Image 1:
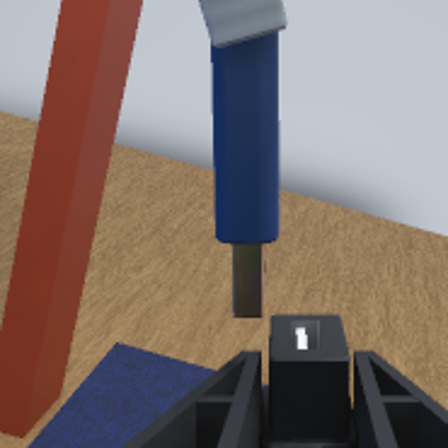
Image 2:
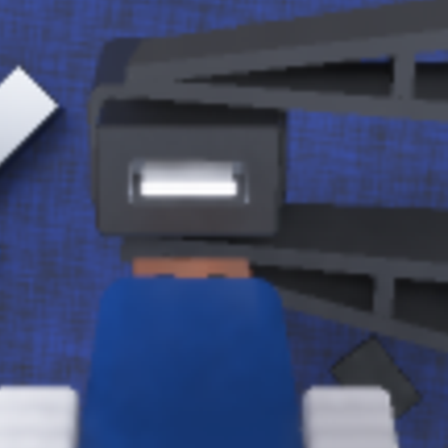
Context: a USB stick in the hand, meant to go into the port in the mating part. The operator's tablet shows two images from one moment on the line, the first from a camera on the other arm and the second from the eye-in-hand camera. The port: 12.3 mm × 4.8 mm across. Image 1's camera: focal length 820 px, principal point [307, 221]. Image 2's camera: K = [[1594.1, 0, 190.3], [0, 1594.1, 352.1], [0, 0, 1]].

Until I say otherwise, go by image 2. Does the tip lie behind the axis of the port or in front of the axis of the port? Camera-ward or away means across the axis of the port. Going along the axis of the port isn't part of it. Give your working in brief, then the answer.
Image 2: tip at [190, 279], port at [188, 182]
Image 1: tip at [249, 305], port at [307, 334]
Let g be the gap along the axis, d the offset away from image 2's camera, and s the offset to the right in image 2
s ≈ 0.3 mm
In image 2 it looks 10.0 mm out along the axis: 0.27 g + 0.96 d = 10.0
In image 1 it looks 4.4 mm out along the axis: 0.93 g - 0.01 d - 0.36 s = 4.4
Solving: g = 4.9 mm, d = 9.0 mm
Answer: Behind
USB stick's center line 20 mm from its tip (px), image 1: [248, 178]
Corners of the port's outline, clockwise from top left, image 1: [291, 321], [320, 320], [325, 349], [293, 349]
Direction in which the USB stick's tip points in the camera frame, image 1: [0.00, 0.97, 0.23]
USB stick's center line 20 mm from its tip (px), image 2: [190, 350]
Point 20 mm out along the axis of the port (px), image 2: [187, 241]
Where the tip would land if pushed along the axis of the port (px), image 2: [190, 263]
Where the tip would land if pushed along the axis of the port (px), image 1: [250, 335]
